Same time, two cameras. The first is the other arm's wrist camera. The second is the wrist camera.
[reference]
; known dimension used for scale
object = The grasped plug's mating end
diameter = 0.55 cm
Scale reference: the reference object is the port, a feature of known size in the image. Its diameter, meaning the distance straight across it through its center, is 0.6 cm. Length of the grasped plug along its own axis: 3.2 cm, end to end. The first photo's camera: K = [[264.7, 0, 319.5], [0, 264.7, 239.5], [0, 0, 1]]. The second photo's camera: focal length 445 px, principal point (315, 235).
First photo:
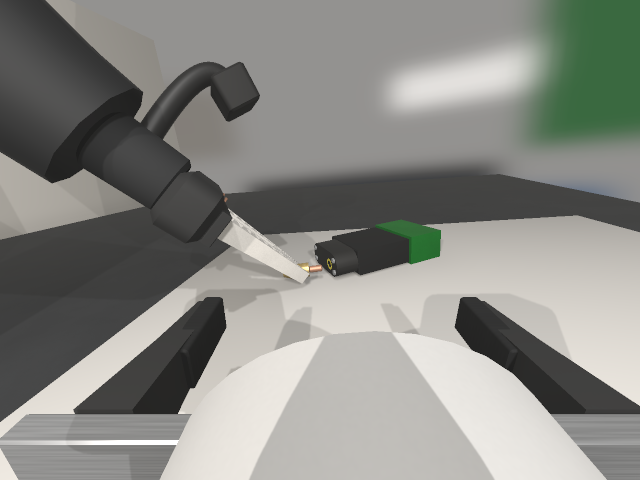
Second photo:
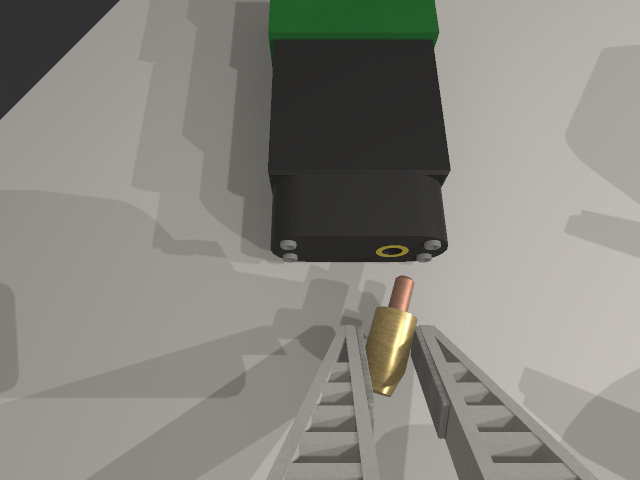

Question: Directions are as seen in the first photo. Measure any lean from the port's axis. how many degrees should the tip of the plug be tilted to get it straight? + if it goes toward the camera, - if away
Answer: -17°

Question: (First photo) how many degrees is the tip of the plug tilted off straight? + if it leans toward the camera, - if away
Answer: +17°

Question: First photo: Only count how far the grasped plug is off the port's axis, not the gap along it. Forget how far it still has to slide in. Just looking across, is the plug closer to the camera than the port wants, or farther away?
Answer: closer

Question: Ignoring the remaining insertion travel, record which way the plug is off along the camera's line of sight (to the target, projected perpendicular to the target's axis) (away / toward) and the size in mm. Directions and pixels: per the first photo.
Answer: Toward, 3.0 mm

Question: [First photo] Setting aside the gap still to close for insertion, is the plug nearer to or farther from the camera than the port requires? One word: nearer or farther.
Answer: nearer

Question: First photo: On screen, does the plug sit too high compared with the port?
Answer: No

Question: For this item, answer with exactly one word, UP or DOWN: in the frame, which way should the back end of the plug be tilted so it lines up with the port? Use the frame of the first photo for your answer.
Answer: DOWN

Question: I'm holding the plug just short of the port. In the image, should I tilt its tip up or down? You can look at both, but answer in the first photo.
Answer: Up

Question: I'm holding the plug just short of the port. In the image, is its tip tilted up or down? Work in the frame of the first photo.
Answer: Down
